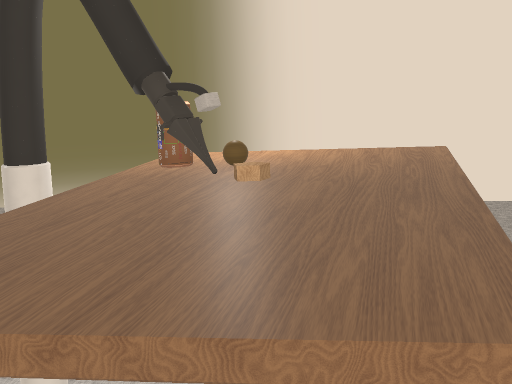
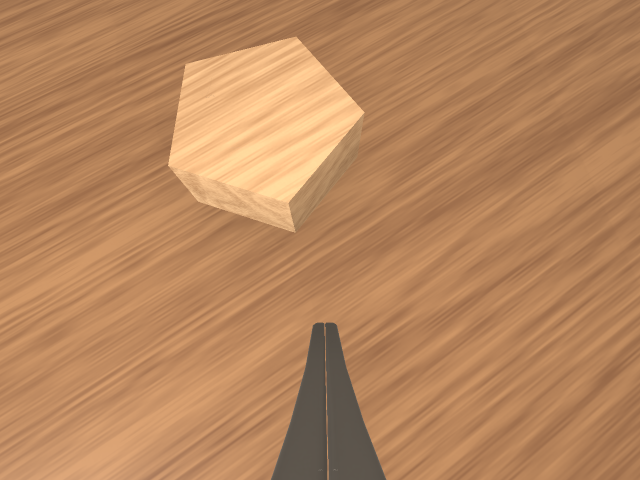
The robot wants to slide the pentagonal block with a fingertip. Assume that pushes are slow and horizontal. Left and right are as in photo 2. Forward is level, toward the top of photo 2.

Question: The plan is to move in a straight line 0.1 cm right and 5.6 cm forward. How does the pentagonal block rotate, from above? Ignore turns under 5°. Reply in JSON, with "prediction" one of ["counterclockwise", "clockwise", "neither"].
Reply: {"prediction": "counterclockwise"}
